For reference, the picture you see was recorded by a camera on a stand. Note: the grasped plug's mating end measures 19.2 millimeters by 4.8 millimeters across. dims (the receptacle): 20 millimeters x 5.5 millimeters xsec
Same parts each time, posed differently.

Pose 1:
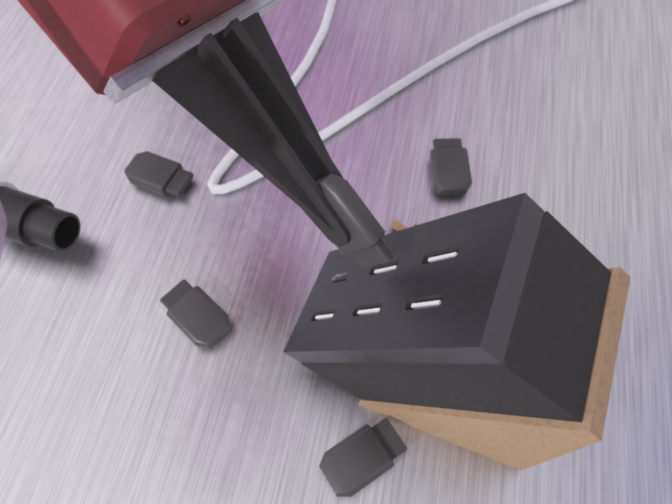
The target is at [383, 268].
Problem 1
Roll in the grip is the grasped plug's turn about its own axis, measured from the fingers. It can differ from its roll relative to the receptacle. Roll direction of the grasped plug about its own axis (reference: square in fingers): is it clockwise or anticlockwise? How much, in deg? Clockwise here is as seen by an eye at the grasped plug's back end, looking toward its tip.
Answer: 0 deg
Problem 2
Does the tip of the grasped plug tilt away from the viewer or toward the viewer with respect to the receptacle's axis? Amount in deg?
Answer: 9 deg toward
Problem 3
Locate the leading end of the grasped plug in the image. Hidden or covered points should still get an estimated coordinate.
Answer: [377, 262]

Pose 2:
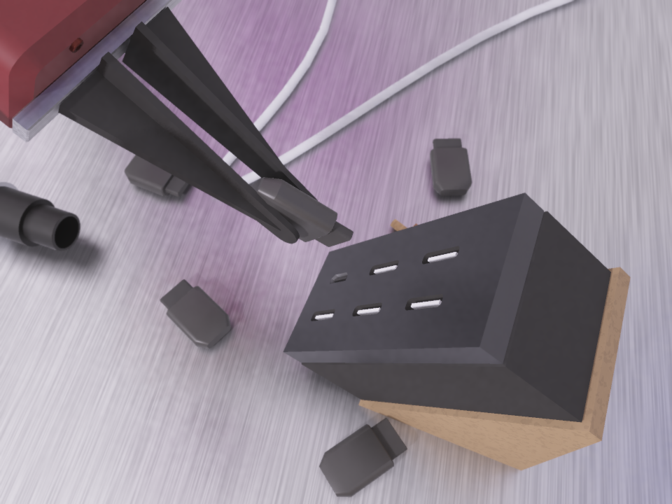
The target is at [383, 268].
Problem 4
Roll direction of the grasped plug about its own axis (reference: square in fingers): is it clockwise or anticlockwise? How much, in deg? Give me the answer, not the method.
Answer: 0 deg
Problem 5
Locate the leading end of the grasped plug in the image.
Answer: [340, 239]

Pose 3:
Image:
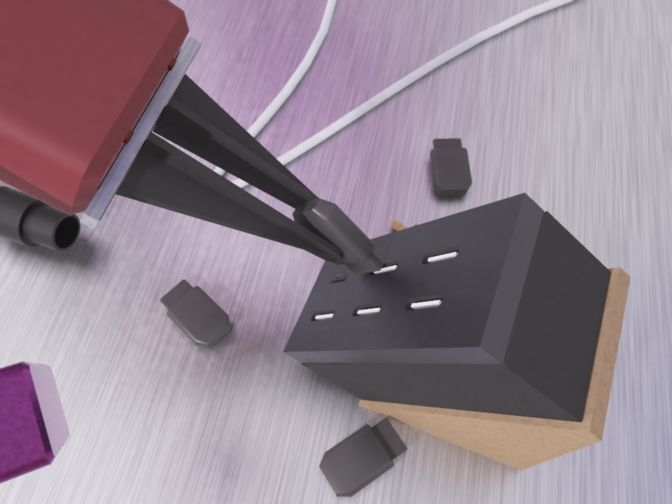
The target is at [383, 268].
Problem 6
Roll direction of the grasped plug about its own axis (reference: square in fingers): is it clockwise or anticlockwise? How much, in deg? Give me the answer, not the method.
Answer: 1 deg clockwise
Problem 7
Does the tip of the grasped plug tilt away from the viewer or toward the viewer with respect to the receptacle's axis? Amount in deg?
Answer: 2 deg away
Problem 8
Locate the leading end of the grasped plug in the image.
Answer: [368, 268]

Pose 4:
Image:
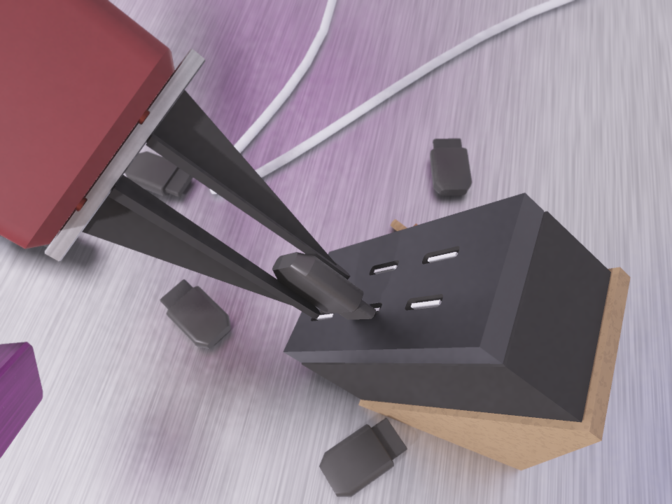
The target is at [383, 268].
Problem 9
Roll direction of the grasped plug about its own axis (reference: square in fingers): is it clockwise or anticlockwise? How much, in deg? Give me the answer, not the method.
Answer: 31 deg anticlockwise
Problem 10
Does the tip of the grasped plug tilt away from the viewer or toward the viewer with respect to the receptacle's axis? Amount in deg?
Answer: 1 deg away
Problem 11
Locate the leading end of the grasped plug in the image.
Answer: [361, 314]

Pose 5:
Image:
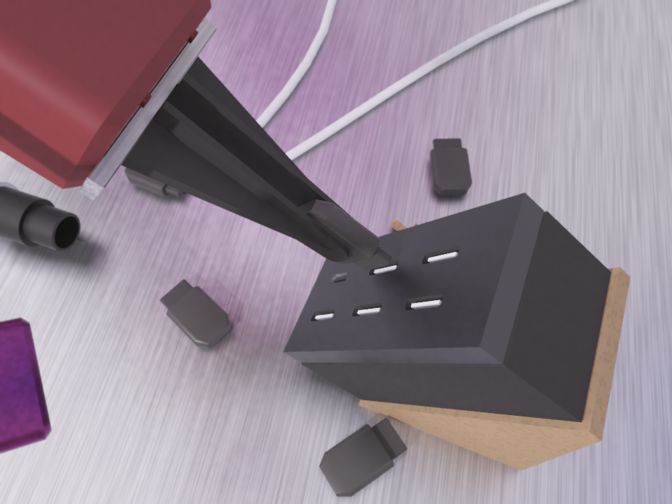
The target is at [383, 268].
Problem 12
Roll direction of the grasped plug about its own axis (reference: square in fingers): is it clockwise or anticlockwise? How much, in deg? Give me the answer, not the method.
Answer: 7 deg clockwise
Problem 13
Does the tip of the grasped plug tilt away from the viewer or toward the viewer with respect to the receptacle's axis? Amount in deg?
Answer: 0 deg
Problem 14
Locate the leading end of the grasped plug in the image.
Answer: [377, 263]
